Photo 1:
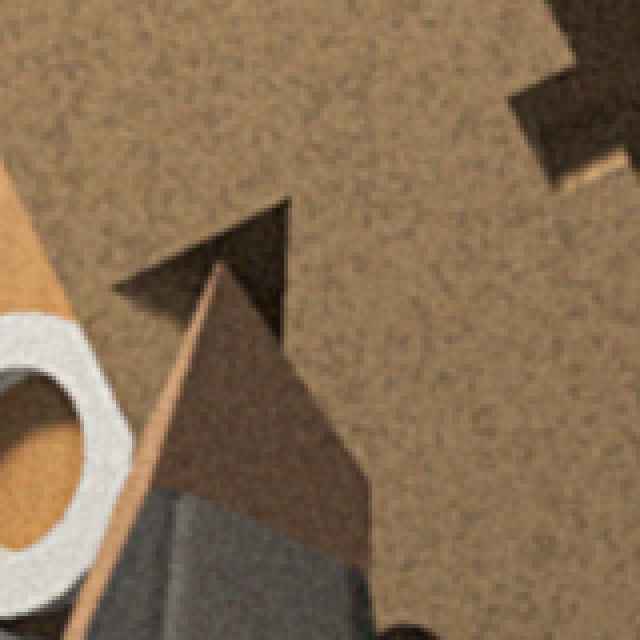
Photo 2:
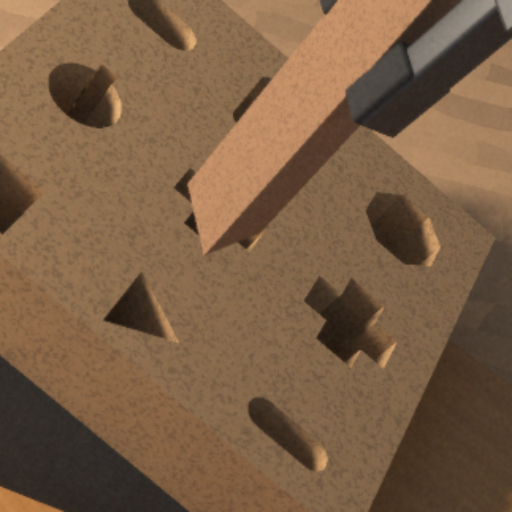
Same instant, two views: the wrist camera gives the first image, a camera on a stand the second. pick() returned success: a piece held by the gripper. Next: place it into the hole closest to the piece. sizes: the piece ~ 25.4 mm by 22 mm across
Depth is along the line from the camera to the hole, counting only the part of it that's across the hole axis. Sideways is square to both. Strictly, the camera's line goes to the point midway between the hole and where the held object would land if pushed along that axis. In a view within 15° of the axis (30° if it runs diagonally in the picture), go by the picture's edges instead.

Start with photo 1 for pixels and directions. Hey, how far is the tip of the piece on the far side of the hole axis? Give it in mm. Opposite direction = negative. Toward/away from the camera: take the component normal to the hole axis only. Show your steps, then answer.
Photo 1: tip at (236, 410), hole at (226, 297)
Photo 2: tip at (215, 225), hole at (141, 311)
Let g be the gap along the axis, d the offset away from photo 1's camera, and s the offset to the right in photo 1
s ≈ 4.8 mm
In photo 1 it looks 9.1 mm out along the axis: 0.37 g + 0.93 d - 0.03 s = 9.1
In photo 2 it looks 31.9 mm out along the axis: 0.69 g - 0.49 d + 0.54 s = 31.9
Solving: g = 38.6 mm, d = -5.4 mm
=> -5.4
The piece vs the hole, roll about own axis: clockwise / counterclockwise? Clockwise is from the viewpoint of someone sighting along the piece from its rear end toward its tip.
counterclockwise
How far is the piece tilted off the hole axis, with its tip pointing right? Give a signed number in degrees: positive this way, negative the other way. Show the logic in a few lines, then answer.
Tip at (236, 410)
10 mm back along its center line: (225, 456)
If it were straight, that would be at (221, 460)
The difference has a component of 2.7 px right
At about 10.95 px/mm, that's 2.7 / 10.95 = 0.2 mm
Its rear end leans asin(0.2 / 10) = 1° that way, so its tip points left
=> -1
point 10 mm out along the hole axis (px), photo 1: (214, 329)
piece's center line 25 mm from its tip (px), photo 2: (265, 169)
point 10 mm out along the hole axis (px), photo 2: (157, 294)
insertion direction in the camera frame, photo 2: [-0.45, 0.46, 0.76]
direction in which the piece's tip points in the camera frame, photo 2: [-0.46, 0.50, 0.73]
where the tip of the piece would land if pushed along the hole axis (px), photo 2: (151, 296)
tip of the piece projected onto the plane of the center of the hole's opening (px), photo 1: (277, 268)
